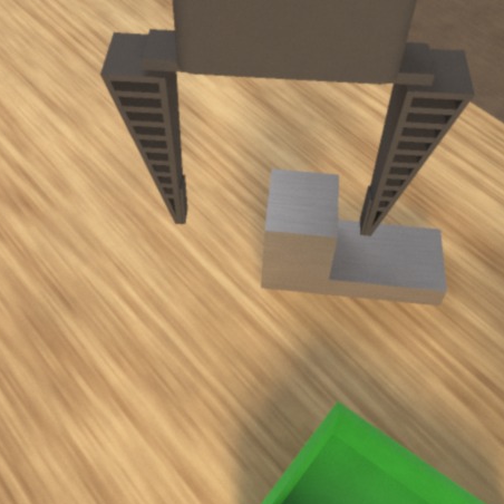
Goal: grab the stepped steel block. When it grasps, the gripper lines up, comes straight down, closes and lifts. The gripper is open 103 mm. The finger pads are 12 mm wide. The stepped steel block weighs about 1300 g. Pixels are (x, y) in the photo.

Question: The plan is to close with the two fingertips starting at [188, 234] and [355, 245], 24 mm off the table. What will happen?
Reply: It's held firmly, and lifts cleanly.
